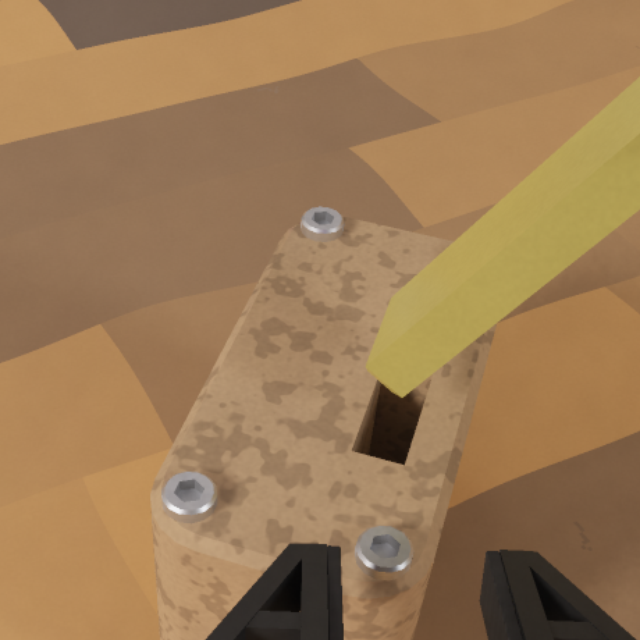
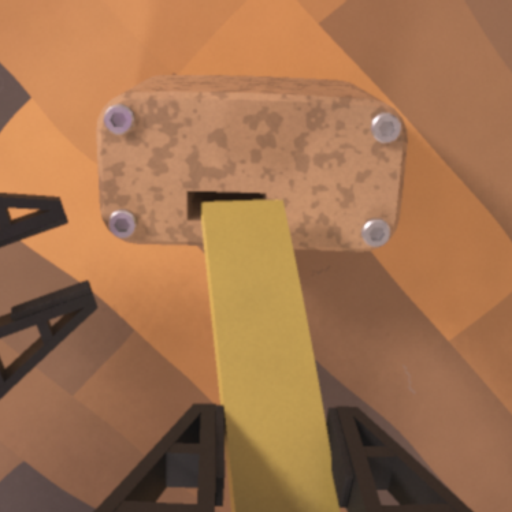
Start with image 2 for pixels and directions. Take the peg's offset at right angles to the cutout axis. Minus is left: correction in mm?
-3.1 mm
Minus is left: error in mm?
3.1 mm
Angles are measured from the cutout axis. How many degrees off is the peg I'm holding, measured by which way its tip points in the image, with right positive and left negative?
-10°
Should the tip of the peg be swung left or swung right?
It should be swung right.
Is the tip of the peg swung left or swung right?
It's swung left.
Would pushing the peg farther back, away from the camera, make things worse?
No
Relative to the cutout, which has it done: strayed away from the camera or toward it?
toward
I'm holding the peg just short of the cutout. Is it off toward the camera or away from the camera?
It's off toward the camera.
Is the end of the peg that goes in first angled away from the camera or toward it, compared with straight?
toward
